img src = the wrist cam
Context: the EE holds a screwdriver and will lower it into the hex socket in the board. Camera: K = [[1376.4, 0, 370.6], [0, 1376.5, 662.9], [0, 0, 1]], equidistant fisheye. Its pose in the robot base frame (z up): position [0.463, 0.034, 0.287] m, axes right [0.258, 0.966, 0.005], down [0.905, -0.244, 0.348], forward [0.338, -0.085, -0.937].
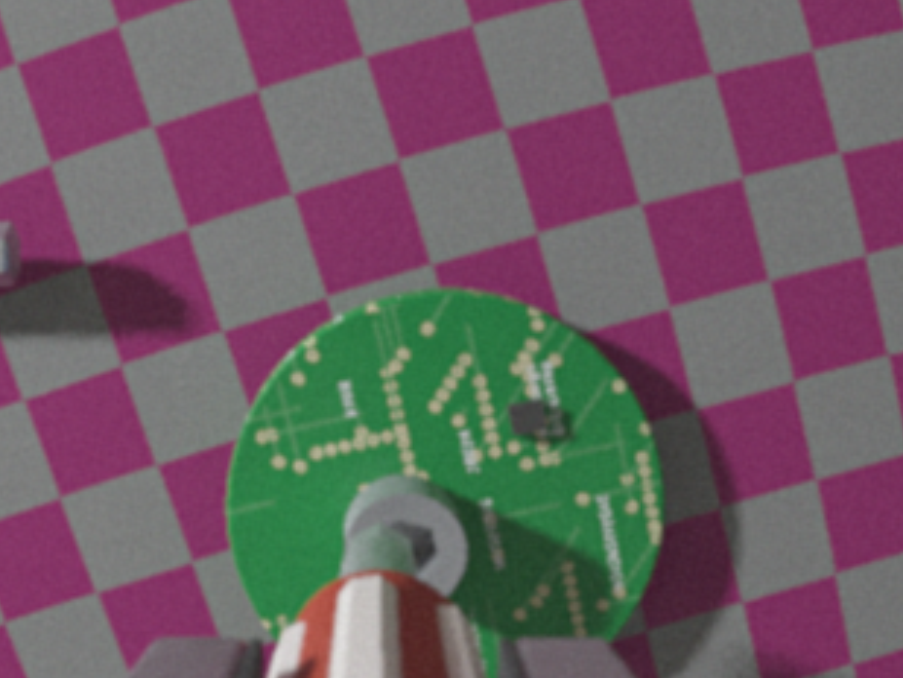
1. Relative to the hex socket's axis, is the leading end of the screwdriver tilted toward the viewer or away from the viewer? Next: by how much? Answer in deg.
away, 4 degrees
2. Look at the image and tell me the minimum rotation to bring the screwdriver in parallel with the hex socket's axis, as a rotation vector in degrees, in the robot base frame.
[0, 4, 0]
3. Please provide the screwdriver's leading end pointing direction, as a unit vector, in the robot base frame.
[0.07, -0.01, -1.00]
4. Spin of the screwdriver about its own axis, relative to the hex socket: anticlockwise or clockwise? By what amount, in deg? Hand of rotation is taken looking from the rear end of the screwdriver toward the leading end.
clockwise, 13 degrees
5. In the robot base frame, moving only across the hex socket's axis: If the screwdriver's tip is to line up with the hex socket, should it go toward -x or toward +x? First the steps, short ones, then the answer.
Move to the right ≈ 3.5 mm, along [0.18, 0.98, 0.00]
Move away from the viewer ≈ 3.0 mm, along [0.98, -0.18, 0.00]
x: 3.5 × 0.18 + 3.0 × 0.98 = 3.6 mm
Answer: +x
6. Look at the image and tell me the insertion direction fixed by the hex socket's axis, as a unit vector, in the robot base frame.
[0.00, 0.00, -1.00]
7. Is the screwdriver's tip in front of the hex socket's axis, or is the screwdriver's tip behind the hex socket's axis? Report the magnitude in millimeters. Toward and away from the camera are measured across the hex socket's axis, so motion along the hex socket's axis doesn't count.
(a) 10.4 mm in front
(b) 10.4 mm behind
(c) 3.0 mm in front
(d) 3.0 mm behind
c
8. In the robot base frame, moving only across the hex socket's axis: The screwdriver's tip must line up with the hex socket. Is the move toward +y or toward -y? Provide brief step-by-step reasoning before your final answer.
Move to the right ≈ 3.5 mm, along [0.18, 0.98, 0.00]
Move away from the viewer ≈ 3.0 mm, along [0.98, -0.18, 0.00]
y: 3.5 × 0.98 + 3.0 × -0.18 = 2.9 mm
Answer: +y
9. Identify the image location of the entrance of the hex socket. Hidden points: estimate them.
(405, 553)
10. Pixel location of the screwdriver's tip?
(379, 556)
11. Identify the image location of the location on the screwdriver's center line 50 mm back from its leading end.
(379, 666)
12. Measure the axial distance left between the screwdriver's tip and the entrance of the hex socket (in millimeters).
11.6 mm
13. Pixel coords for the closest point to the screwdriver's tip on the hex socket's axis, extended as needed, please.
(407, 577)
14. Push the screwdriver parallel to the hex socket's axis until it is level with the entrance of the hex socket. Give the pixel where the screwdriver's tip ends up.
(378, 533)
